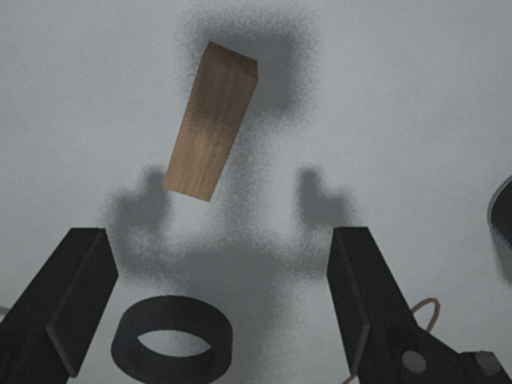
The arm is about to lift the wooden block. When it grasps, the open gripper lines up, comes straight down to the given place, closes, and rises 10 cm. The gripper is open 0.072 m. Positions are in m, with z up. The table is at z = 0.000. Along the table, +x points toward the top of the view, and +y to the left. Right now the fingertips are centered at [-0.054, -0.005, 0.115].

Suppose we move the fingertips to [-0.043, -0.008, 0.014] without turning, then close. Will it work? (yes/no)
yes
